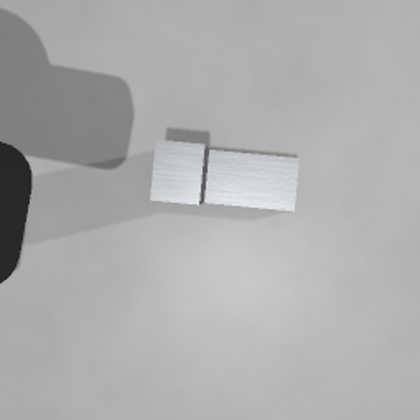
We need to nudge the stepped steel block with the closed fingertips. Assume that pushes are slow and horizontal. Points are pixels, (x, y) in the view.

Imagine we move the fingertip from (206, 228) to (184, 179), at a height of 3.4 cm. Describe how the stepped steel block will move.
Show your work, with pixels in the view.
In the view, it goes mostly up.
The center of mass is at (208, 176).
The push's line passes left of the center of mass.
Pushing up, left of the center of mass, turns it clockwise.
Answer: It slides, and turns clockwise by about 25° (seen from above).
